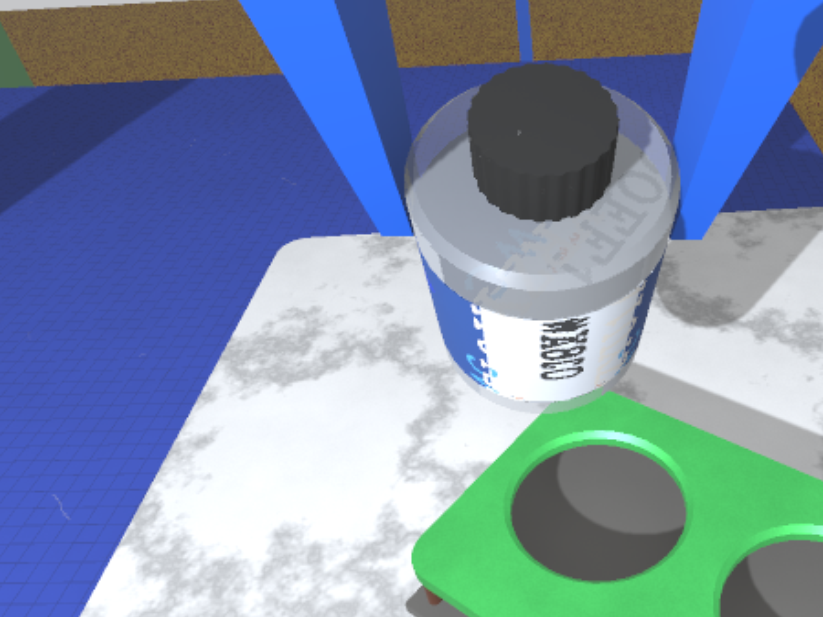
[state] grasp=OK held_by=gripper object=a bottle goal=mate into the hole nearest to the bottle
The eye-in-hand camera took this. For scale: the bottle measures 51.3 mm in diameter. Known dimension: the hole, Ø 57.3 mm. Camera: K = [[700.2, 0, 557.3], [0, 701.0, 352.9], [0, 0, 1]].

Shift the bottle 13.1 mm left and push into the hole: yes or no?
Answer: No. That move goes the wrong way. Tilt the bottle's top 4° left and 24° away from the camera, pivoting on its lower end. Move the bottle 13.1 mm right. Then guide it straight in.
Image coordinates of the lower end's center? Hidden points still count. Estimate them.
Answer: (541, 324)
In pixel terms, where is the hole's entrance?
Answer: (597, 499)
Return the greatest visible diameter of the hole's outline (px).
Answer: 177
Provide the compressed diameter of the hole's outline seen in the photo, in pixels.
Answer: 142
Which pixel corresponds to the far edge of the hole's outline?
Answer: (592, 434)
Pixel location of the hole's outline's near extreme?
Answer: (604, 577)
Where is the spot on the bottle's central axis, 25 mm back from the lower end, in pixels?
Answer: (542, 272)
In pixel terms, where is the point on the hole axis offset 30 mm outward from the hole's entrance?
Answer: (595, 435)
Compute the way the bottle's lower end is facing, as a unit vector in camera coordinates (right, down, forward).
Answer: [-0.02, 0.44, 0.90]
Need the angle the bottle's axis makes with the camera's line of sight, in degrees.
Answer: 29
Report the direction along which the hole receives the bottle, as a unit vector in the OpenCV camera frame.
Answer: [0.06, 0.77, 0.64]
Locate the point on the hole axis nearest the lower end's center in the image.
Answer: (592, 325)
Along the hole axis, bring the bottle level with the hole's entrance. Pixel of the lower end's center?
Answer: (557, 497)
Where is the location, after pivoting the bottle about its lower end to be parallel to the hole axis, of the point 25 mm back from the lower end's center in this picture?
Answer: (534, 241)
